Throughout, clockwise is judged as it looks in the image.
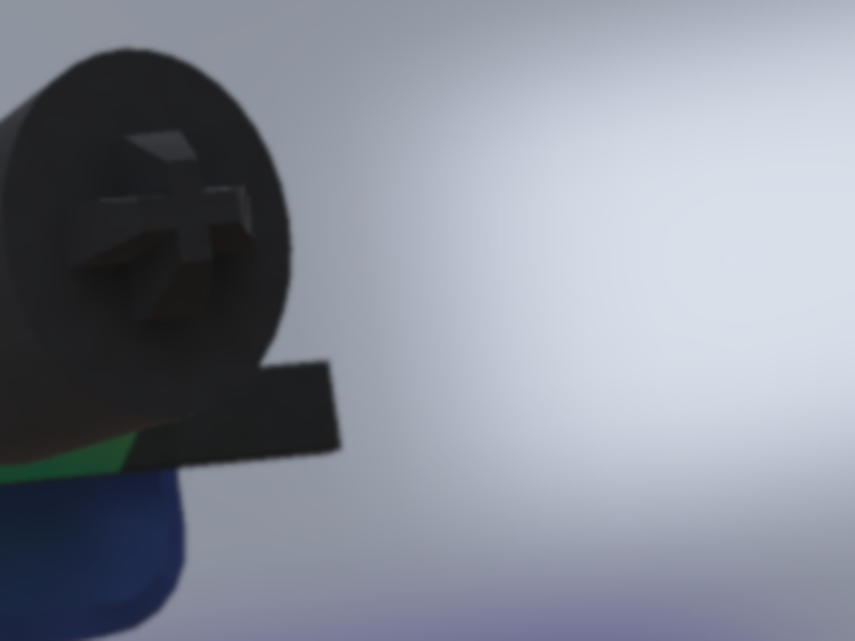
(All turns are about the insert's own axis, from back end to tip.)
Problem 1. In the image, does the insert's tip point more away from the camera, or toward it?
Toward
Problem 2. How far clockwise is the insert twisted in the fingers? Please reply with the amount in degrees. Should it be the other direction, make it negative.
-2
